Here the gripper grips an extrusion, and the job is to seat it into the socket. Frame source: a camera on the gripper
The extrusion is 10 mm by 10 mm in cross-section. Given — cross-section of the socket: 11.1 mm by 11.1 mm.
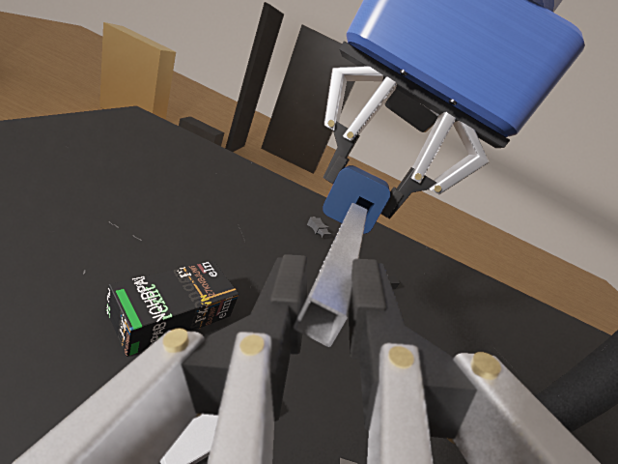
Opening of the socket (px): (363, 207)
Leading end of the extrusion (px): (356, 213)
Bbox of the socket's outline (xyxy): [351, 196, 374, 218]
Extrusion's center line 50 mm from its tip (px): (347, 239)
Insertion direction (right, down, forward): [0.22, -0.28, 0.93]
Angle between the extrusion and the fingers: 15 degrees
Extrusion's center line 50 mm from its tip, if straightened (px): (347, 239)
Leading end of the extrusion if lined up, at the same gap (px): (360, 215)
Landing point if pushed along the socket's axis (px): (359, 205)
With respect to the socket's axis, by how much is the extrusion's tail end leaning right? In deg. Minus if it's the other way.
0
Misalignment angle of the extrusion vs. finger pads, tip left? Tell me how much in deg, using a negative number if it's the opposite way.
-8
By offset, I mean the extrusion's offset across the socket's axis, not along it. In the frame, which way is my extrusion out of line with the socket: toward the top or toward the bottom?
top
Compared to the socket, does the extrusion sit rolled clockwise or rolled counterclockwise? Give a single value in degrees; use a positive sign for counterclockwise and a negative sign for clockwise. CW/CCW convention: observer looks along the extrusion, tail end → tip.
+1
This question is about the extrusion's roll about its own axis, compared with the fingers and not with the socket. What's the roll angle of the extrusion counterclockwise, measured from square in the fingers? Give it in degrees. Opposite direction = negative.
-22
